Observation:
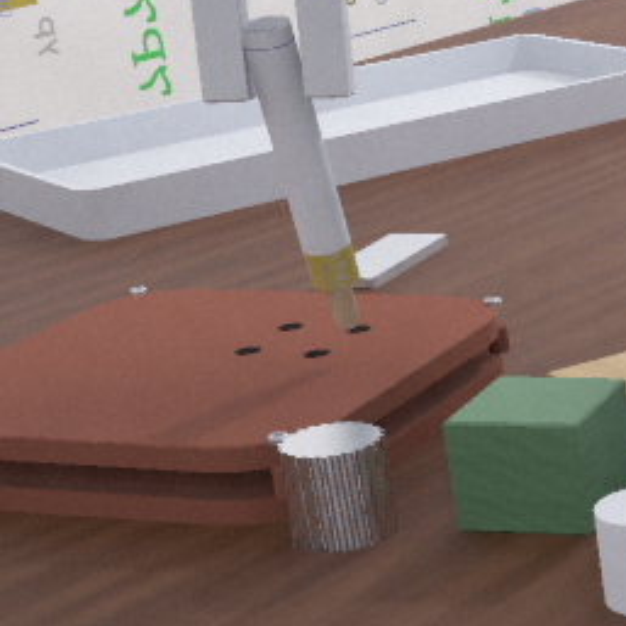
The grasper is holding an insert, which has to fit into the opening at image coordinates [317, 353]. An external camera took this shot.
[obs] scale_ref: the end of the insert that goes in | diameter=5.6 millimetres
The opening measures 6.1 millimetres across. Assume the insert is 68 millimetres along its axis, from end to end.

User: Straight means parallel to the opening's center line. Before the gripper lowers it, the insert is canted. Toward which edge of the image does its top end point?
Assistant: Left

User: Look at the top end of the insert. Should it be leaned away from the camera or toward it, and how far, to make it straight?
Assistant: Away from the camera, 10 degrees

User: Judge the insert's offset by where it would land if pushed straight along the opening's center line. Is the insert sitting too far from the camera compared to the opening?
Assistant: No

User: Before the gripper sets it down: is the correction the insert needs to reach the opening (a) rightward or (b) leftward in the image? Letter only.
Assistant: b

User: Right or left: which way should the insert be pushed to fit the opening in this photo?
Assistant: It should be pushed to the left.
